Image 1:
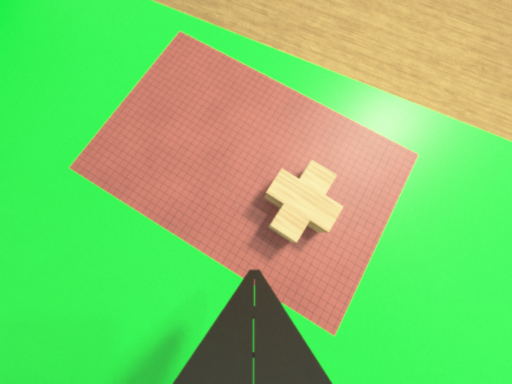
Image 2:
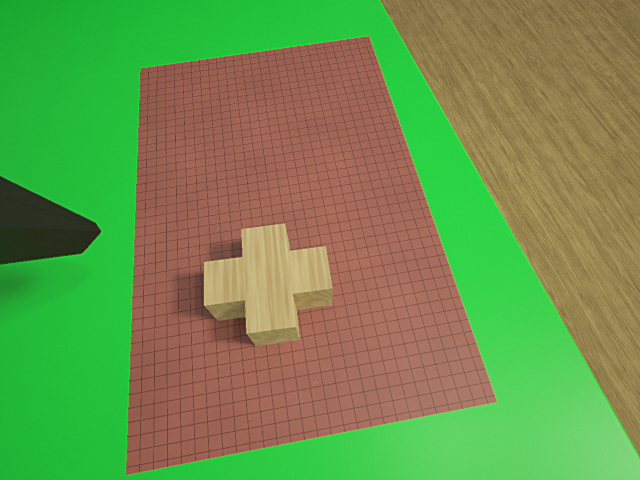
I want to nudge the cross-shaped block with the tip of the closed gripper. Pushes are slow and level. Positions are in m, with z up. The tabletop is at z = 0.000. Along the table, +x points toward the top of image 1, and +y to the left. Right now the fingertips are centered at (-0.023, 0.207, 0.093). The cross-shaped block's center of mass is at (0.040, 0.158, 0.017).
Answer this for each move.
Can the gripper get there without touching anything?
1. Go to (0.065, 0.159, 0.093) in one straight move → Yes.
